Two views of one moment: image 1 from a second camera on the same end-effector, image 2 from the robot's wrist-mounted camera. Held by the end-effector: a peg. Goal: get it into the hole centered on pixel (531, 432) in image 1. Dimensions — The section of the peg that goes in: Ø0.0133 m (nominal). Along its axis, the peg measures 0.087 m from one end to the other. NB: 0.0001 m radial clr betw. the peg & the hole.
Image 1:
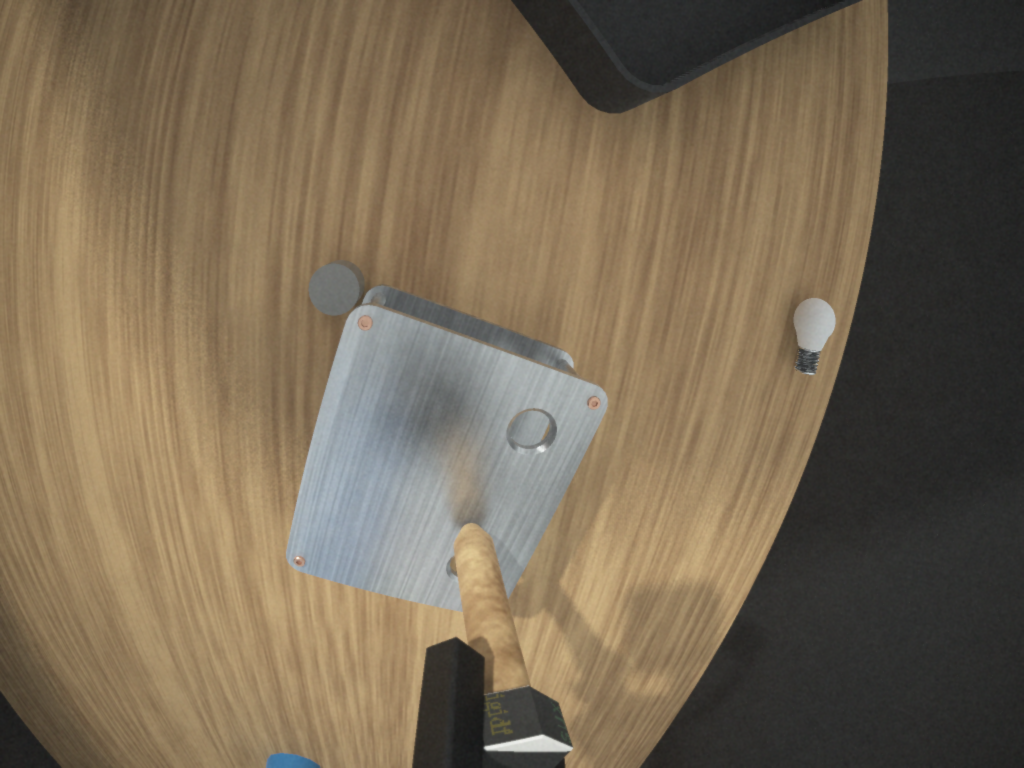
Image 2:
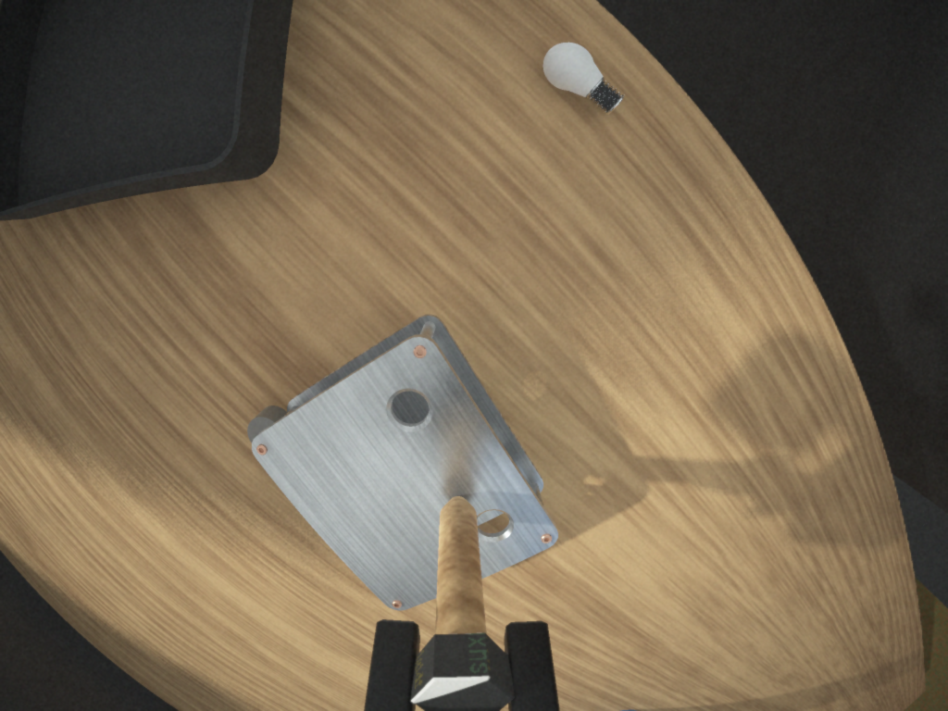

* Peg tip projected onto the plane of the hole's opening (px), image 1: (470, 529)
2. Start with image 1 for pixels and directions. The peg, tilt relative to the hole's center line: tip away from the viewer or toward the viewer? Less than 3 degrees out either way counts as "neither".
neither
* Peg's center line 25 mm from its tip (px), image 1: (480, 579)
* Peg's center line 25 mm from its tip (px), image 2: (458, 544)
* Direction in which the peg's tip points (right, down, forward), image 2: [-0.04, -0.25, 0.97]
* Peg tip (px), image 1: (470, 531)
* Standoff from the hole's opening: 1.3 mm
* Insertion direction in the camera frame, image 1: [-0.16, -0.33, 0.93]
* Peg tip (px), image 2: (458, 503)
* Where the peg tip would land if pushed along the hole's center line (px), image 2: (458, 502)
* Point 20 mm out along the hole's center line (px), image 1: (545, 461)
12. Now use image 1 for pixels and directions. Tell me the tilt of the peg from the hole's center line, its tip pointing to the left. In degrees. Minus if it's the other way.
1
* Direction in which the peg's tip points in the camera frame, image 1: [-0.18, -0.34, 0.92]
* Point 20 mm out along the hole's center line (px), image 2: (401, 434)
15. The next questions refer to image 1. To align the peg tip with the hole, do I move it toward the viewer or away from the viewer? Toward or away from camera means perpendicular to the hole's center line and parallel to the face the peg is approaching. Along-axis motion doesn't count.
Toward
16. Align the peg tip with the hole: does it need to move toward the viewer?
Yes
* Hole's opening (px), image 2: (409, 410)
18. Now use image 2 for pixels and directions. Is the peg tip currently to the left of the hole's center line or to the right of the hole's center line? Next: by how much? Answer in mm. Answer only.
22.0 mm right
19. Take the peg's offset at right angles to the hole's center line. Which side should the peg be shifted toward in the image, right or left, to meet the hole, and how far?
Left, 22.0 mm
